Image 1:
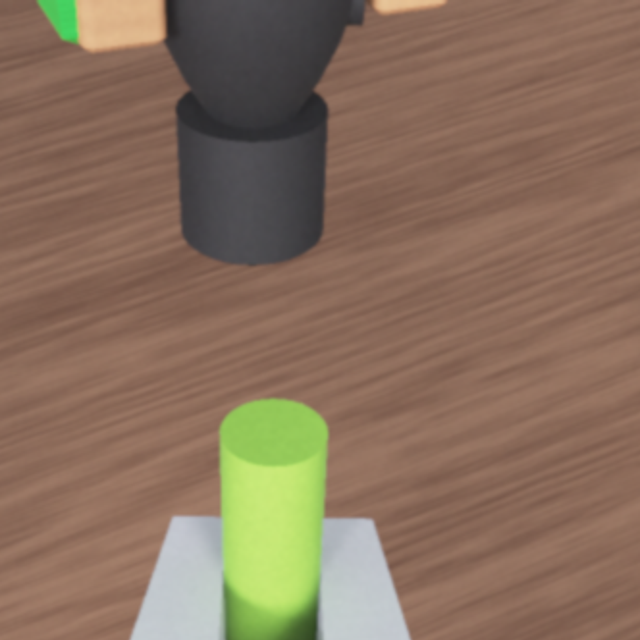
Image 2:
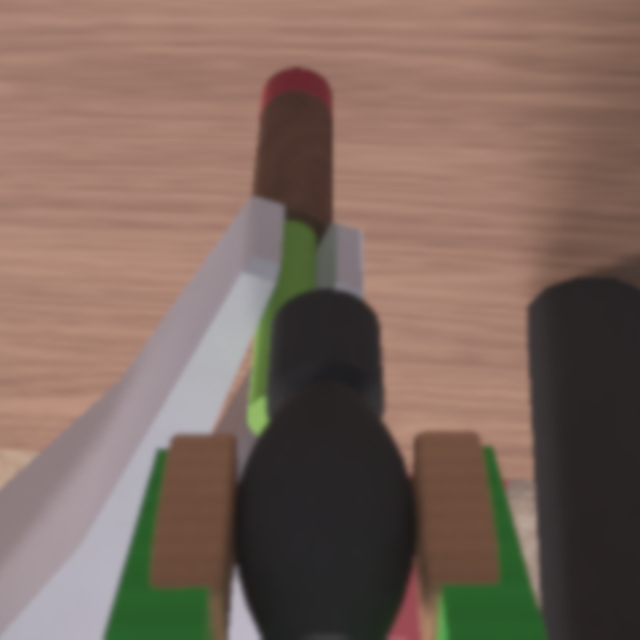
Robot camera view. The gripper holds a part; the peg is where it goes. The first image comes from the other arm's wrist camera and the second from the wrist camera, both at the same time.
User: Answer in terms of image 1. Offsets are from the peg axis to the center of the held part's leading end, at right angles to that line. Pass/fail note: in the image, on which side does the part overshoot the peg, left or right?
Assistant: Left
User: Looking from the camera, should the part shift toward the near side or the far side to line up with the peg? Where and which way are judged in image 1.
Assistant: Near side
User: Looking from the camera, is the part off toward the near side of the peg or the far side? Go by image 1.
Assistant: Far side
